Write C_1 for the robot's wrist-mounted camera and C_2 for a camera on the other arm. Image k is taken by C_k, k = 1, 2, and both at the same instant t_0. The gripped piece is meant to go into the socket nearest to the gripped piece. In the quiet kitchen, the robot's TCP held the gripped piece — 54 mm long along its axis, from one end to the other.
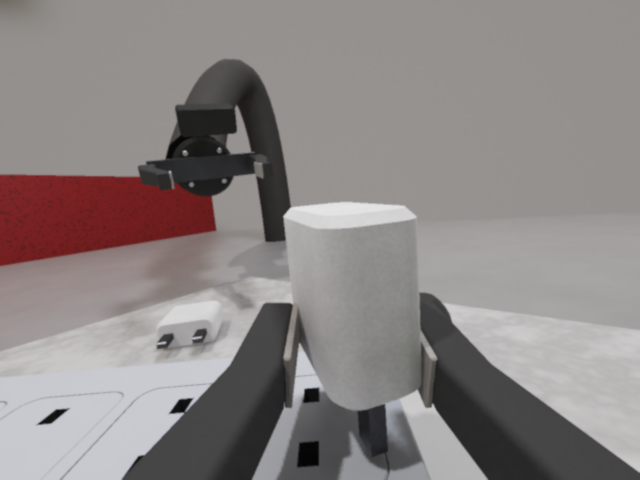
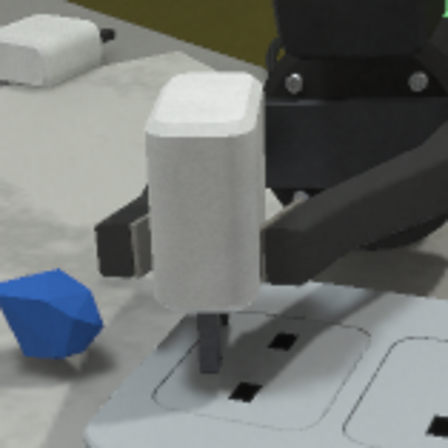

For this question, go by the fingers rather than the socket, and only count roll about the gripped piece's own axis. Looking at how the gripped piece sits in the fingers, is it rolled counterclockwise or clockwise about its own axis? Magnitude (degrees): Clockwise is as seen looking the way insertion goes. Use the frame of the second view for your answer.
counterclockwise, 18°
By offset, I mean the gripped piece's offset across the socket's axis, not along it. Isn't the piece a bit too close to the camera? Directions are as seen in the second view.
No
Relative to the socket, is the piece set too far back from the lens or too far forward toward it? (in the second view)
Too far back from the lens, 6.2 mm.
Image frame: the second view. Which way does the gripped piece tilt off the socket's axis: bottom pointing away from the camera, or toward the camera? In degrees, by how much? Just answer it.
toward, 3°
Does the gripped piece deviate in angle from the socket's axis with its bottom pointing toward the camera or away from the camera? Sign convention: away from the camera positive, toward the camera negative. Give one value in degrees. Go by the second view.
-3
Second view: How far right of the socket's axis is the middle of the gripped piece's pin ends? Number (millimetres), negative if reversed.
-10.1
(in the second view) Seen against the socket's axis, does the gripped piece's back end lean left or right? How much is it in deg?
right, 1°
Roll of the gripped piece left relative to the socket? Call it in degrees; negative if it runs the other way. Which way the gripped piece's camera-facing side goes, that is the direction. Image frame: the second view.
-18
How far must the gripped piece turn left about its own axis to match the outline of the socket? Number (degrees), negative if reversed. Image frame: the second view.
+18
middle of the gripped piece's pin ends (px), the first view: (353,413)
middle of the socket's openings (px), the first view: (310,420)
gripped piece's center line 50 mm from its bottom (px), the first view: (339,222)
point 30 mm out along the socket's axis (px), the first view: (298,312)
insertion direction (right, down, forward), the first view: [0.09, 0.99, 0.12]
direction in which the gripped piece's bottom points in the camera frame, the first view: [0.09, 0.98, 0.17]
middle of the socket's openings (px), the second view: (265,366)
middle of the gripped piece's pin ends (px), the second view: (215,343)
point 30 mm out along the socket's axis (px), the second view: (260,233)
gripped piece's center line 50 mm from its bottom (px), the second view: (206,113)
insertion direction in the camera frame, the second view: [0.06, 0.90, 0.44]
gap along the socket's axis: 2.3 mm
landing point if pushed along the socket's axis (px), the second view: (216,353)
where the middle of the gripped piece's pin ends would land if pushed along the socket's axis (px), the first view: (354,421)
